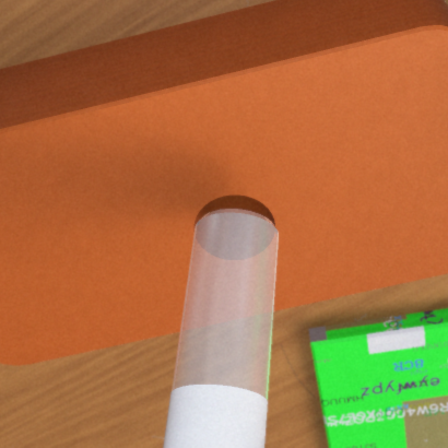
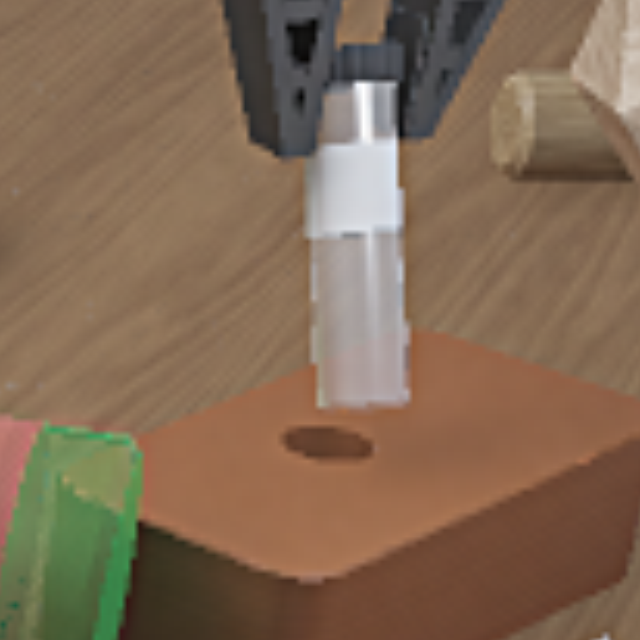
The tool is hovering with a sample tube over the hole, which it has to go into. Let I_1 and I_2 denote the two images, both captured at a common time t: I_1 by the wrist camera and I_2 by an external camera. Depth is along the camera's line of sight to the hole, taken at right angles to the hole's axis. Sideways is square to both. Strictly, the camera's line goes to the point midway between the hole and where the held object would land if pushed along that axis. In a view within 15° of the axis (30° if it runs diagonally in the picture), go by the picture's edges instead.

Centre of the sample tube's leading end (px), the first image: (237, 227)
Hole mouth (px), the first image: (234, 228)
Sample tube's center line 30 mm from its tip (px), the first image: (215, 435)
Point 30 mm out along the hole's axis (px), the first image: (235, 370)
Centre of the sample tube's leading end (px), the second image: (363, 410)
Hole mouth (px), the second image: (327, 444)
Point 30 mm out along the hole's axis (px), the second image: (363, 251)
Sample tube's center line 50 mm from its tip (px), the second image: (346, 63)
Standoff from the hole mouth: 8 mm
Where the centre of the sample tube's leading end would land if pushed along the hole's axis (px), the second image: (353, 460)
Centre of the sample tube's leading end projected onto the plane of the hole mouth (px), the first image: (237, 197)
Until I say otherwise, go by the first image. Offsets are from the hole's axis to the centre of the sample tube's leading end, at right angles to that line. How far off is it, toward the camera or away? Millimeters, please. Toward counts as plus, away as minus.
+6 mm
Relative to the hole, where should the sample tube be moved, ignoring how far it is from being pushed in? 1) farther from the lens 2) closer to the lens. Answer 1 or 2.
1
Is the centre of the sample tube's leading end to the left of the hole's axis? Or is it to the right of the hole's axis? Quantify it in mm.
0 mm
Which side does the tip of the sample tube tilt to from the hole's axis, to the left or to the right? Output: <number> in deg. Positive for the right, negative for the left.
6
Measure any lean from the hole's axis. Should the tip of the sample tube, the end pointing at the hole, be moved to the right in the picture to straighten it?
No
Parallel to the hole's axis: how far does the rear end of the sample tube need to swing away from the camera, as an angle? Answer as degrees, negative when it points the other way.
-25
